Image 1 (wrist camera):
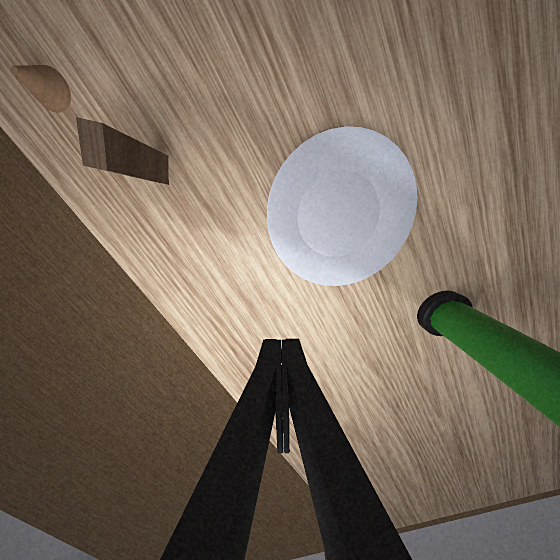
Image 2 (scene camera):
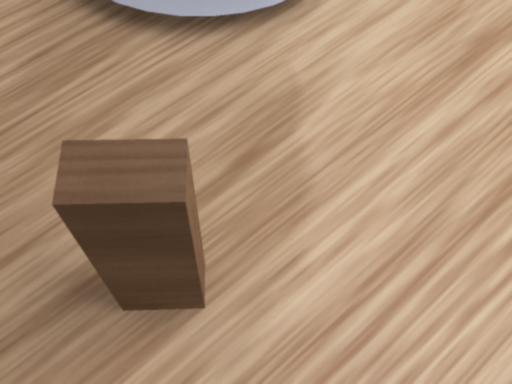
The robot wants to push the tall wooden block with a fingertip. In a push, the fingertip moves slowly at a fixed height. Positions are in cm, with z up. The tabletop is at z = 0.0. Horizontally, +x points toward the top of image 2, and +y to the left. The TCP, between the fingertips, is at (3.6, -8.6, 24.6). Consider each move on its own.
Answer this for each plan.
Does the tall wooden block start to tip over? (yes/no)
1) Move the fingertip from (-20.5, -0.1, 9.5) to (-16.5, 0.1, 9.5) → yes
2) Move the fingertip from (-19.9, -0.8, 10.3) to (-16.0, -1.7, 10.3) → yes
